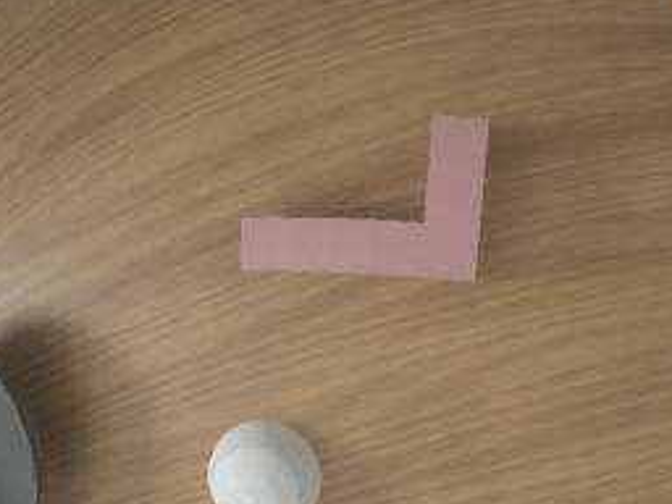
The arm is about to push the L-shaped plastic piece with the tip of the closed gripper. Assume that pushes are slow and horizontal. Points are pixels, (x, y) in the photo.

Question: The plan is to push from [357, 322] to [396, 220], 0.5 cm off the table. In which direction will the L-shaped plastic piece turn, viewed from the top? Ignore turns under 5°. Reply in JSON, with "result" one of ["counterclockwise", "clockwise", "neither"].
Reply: {"result": "neither"}

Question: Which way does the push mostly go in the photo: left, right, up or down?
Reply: up
